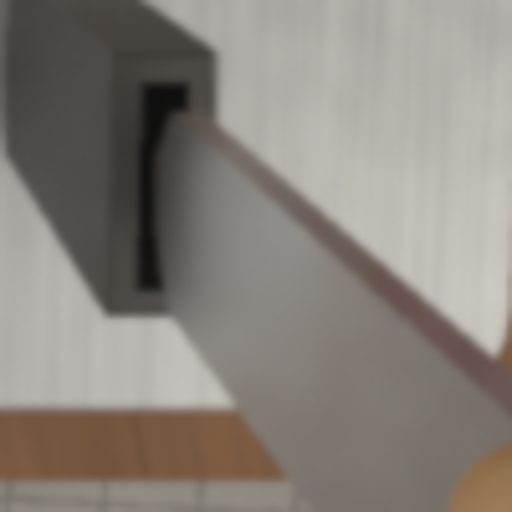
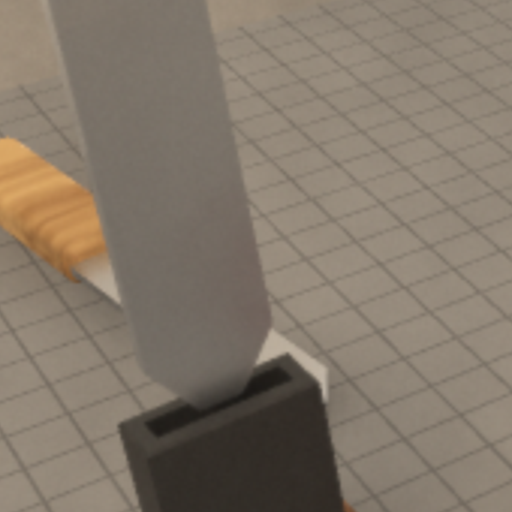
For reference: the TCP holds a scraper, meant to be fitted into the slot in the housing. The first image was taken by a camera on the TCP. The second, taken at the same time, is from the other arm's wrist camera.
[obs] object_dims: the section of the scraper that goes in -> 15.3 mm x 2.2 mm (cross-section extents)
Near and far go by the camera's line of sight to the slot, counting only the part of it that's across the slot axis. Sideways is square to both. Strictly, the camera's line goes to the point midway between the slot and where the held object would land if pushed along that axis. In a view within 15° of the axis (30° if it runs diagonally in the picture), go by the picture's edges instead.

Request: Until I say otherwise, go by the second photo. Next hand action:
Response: It's lined up and straight, so push it straight in.
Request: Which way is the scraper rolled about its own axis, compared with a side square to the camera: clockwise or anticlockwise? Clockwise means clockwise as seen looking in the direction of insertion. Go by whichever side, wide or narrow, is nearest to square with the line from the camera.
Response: Anticlockwise
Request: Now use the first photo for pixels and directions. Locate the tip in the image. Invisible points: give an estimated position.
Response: [162, 187]
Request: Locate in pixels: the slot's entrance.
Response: [162, 187]
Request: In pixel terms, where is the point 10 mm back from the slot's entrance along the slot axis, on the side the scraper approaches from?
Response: [191, 219]
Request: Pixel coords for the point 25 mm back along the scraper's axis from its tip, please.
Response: [243, 276]
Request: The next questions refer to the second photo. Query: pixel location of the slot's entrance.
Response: [219, 400]
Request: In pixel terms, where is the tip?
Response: [219, 399]
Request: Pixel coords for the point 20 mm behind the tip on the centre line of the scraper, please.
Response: [185, 256]
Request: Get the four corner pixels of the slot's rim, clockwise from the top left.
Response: [143, 422], [279, 365], [293, 379], [156, 438]
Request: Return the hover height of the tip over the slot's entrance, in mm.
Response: 0.2
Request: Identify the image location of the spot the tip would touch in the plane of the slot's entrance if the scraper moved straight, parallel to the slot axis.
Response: [219, 400]
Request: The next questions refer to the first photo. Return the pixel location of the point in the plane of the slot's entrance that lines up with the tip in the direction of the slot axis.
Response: [162, 187]
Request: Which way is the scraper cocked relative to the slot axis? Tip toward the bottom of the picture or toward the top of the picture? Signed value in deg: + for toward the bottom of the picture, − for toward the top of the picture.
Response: 0
